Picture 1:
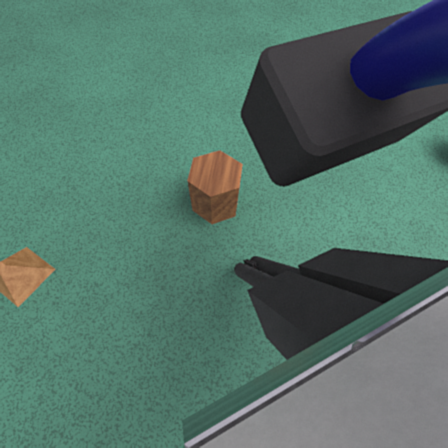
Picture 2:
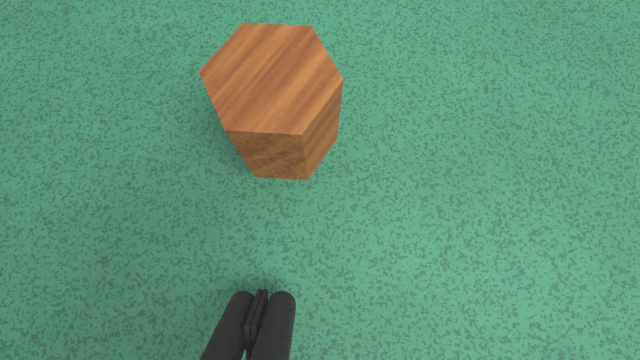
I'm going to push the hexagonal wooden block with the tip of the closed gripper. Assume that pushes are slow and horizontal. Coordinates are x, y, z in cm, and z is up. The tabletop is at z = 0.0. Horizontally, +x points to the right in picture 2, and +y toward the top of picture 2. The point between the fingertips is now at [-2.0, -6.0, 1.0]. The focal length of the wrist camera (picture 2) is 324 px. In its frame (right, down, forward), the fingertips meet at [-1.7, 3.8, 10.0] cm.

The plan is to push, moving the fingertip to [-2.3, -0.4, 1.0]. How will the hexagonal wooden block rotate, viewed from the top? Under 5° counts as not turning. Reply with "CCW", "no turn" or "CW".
CW

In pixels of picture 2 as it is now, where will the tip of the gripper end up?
[262, 136]

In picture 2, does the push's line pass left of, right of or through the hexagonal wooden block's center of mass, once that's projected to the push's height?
Left of it
